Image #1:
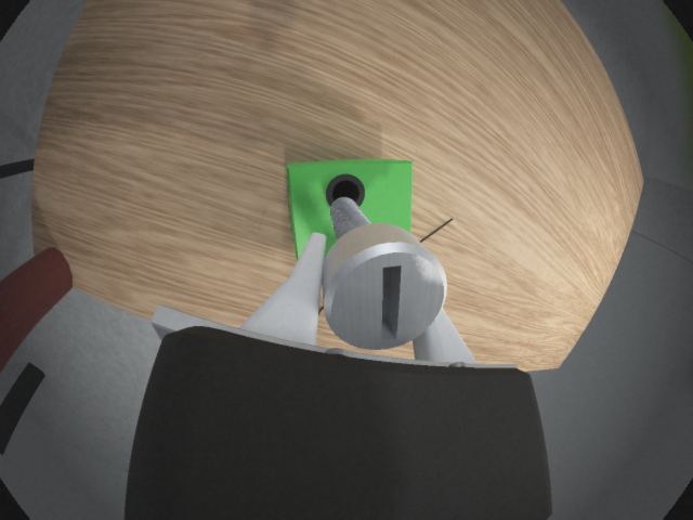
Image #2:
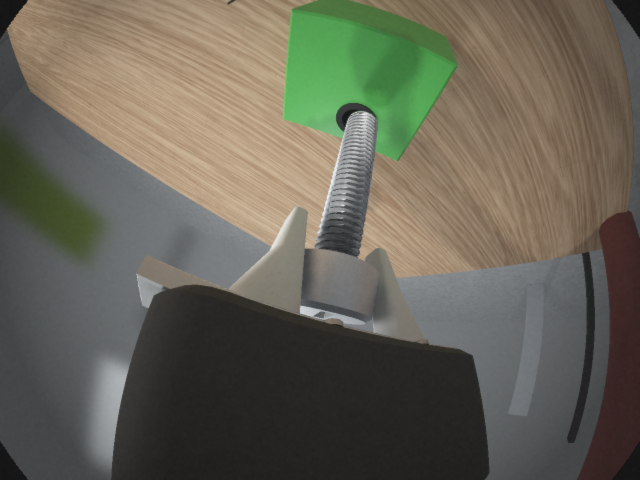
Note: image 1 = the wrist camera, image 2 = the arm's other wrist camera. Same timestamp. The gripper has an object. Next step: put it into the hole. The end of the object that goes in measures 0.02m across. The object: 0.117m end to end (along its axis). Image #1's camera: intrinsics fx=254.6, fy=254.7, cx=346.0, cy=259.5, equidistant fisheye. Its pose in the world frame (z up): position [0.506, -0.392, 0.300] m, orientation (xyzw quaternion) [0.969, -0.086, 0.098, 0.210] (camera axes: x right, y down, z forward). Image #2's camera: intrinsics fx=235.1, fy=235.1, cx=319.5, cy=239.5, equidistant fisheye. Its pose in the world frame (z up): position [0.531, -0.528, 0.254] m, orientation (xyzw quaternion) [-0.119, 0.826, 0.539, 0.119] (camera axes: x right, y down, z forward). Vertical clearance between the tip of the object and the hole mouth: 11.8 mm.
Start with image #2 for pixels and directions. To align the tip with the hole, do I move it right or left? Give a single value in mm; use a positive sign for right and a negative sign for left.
-4.5
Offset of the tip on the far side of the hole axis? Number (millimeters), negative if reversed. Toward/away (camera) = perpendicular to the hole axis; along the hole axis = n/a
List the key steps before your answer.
Image #2: tip at [362, 122], hole at [356, 121]
Image #1: tip at [343, 210], hole at [345, 193]
Let g be the gap along the axis, d the offset away from image #2's camera, and s the offset to the right in image #2
s ≈ 4.5 mm
In image #2 it looks -0.9 mm out along the axis: 0.6 g + 0.8 d - 0.02 s = -0.9
In image #1 it looks 5.2 mm out along the axis: 0.27 g - 0.56 d - 0.78 s = 5.2
Solving: g = 11.8 mm, d = -9.9 mm
So: -9.9
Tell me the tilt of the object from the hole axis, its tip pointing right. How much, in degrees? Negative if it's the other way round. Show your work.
Tip at [362, 122]
50 mm back along its center line: [351, 180]
If it were straight, that would be at [341, 178]
The difference has a component of 10.2 px right
At about 1.99 px/mm, that's 10.2 / 1.99 = 5.1 mm
Its tail end leans asin(5.1 / 50) = 6° that way, so its tip points left
So: -6
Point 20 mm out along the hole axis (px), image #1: [352, 198]
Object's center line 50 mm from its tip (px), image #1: [354, 232]
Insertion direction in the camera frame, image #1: [-0.23, -0.39, 0.89]
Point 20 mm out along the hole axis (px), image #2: [349, 138]
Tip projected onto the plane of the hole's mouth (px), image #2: [366, 113]
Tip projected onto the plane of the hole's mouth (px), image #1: [340, 207]
